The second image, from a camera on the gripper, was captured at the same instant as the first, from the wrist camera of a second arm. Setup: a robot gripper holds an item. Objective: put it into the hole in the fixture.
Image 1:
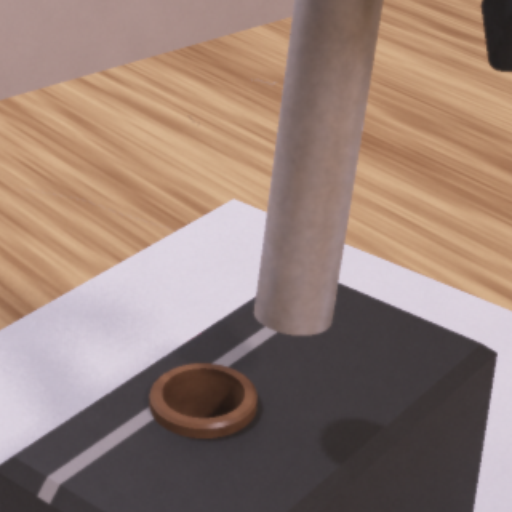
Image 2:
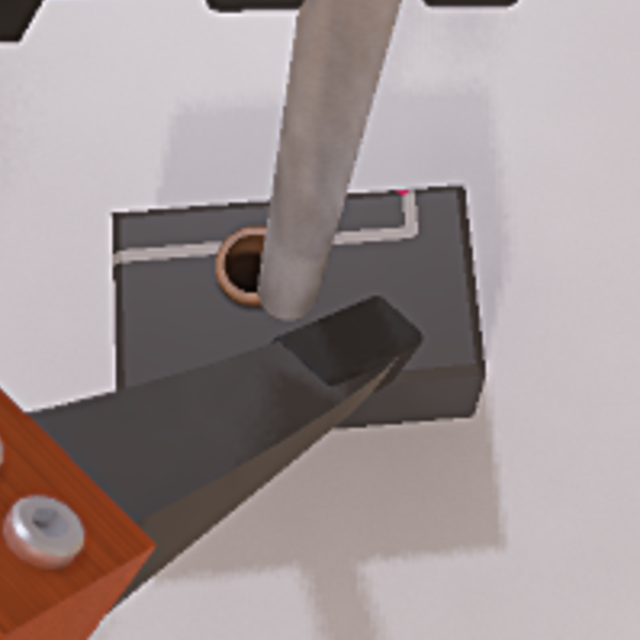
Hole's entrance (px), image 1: [203, 392]
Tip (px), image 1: [292, 315]
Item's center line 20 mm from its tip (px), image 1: [316, 153]
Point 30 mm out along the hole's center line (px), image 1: [206, 168]
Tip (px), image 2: [287, 290]
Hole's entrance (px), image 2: [254, 263]
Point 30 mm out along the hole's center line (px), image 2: [237, 199]
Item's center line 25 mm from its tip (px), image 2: [298, 239]
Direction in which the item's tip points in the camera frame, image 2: [-0.15, 0.34, 0.93]
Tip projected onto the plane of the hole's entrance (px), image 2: [292, 312]
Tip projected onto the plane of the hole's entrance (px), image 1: [288, 400]
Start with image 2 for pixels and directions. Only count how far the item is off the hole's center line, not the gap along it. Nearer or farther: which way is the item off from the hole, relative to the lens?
Nearer
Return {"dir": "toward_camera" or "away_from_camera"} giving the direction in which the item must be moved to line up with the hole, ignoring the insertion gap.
{"dir": "away_from_camera"}
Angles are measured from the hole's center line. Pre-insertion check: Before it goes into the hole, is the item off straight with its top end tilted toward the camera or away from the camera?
Its top end is tilted 2° toward the camera.
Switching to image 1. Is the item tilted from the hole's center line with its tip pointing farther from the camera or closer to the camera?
Closer
